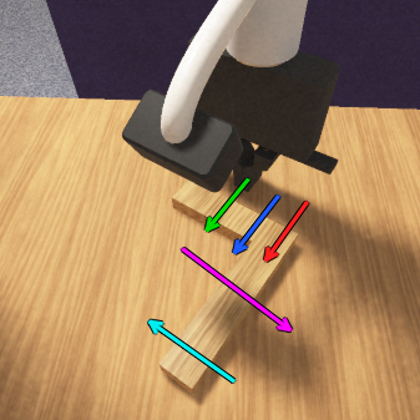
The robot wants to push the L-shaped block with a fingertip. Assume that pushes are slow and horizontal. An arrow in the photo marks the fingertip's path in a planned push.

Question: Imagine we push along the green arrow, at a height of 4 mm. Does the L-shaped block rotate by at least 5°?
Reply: Yes
